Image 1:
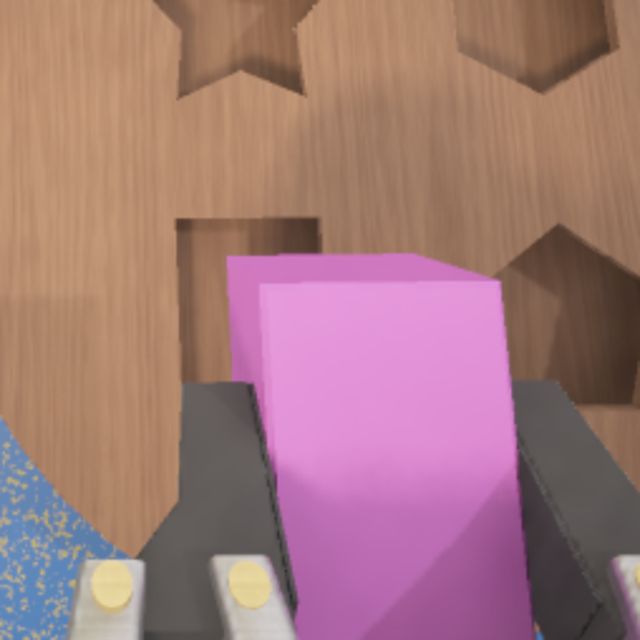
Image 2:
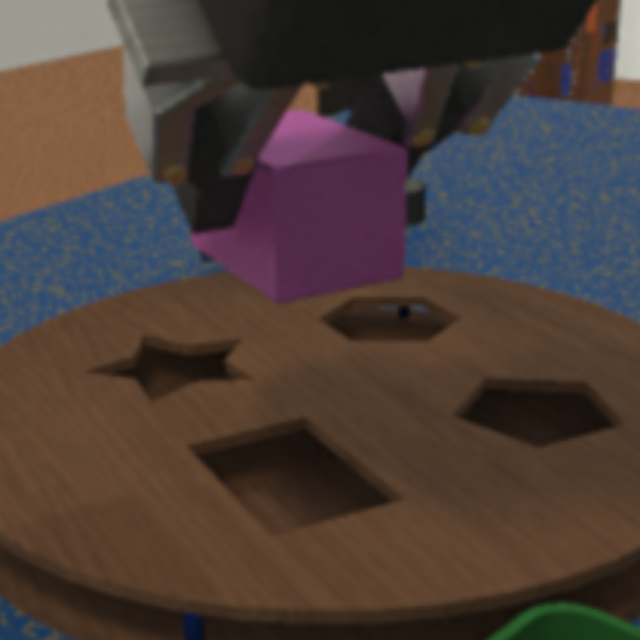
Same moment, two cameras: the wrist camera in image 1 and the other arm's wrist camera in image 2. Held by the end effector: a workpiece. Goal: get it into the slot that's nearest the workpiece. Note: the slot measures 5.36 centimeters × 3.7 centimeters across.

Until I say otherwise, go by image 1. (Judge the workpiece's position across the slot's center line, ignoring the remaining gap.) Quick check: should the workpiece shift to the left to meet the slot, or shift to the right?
It should shift to the left.
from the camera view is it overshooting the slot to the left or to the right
to the right
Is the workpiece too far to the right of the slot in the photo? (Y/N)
Y
